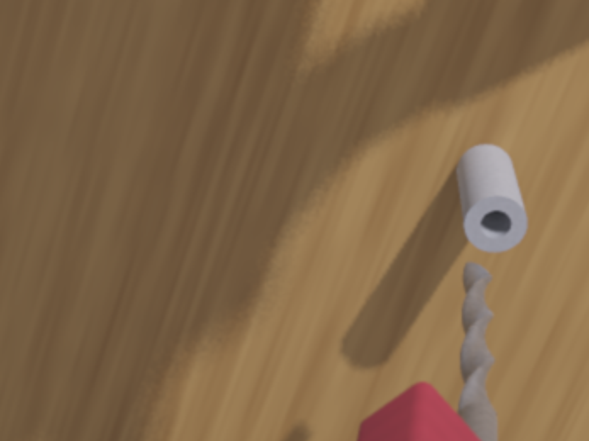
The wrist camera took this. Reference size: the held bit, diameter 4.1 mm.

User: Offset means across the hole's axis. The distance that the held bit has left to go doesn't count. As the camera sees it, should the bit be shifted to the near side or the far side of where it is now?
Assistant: the near side
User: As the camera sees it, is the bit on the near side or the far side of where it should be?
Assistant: the far side
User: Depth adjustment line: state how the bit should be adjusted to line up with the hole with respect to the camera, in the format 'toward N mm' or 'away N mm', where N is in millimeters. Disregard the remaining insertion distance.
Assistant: toward 2.5 mm
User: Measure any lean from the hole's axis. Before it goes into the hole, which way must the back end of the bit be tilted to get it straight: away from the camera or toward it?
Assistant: The back end must be tilted 6° away from the camera.
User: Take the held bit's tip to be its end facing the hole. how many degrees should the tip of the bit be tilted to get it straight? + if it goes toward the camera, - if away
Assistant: +6°
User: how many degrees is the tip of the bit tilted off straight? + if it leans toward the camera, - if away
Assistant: -6°
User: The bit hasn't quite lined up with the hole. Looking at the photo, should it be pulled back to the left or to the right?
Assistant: It should be pulled back to the right.
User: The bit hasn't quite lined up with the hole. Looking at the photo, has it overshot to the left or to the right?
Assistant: It has overshot to the left.
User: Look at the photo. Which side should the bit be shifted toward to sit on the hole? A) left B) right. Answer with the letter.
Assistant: B
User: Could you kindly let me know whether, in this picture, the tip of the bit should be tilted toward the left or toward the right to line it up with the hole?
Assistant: The tip should be tilted toward the left.
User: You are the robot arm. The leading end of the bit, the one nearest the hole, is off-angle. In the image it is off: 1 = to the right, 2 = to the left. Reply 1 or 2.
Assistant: 1
